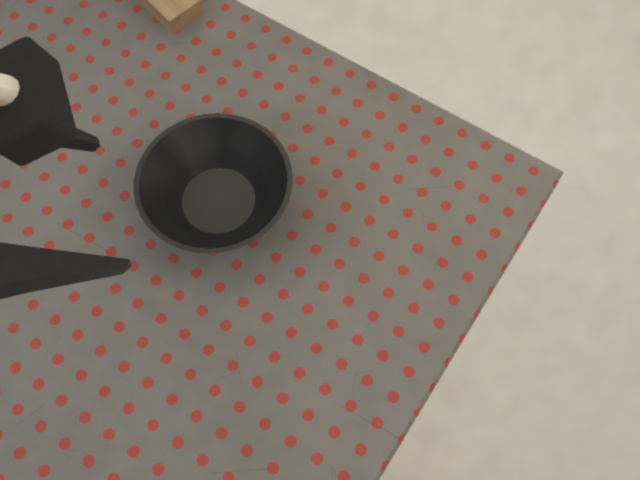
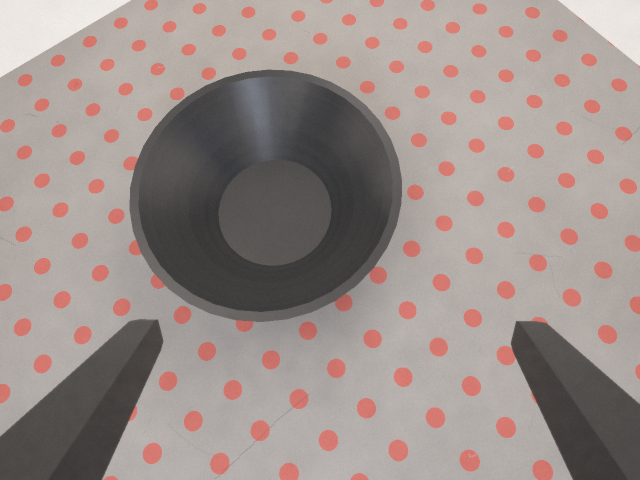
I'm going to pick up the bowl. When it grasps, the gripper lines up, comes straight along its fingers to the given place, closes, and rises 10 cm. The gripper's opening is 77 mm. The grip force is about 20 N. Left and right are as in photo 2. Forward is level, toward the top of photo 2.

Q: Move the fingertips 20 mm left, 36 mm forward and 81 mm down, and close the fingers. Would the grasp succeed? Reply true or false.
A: false

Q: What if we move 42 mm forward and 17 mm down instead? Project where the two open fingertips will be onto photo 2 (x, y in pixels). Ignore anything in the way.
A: (199, 188) and (469, 187)

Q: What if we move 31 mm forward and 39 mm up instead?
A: (84, 101) and (590, 94)

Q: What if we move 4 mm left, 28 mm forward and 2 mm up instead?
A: (153, 209) and (484, 208)

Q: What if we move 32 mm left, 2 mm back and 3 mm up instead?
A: (7, 340) and (365, 342)
